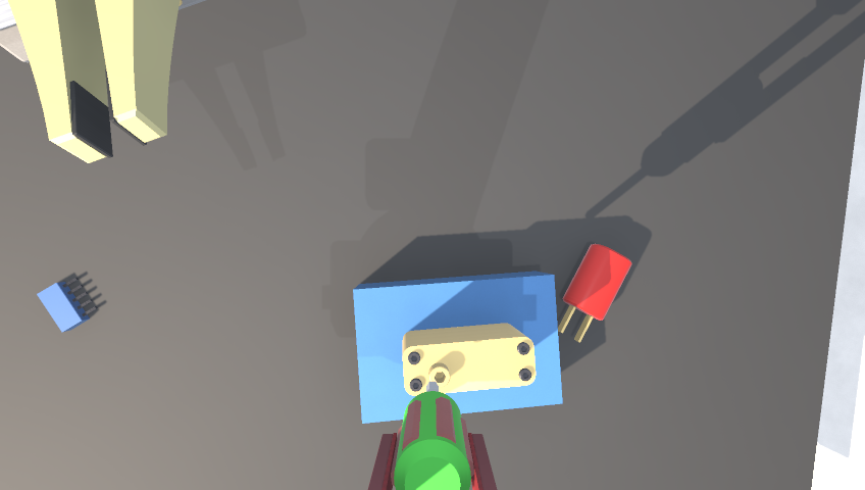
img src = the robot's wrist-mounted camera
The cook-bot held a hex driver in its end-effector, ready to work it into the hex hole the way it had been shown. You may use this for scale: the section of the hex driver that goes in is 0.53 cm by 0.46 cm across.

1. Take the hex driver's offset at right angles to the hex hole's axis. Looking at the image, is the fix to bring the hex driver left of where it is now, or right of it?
The fix is to bring it right.
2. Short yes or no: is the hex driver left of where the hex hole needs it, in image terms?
Yes
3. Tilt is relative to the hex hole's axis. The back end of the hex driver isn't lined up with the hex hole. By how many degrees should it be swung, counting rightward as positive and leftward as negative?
+4°
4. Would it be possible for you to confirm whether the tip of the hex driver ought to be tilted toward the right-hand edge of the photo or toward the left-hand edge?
It ought to be tilted toward the left-hand edge.
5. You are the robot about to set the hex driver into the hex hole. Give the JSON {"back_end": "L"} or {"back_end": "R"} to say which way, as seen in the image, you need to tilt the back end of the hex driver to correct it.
{"back_end": "R"}
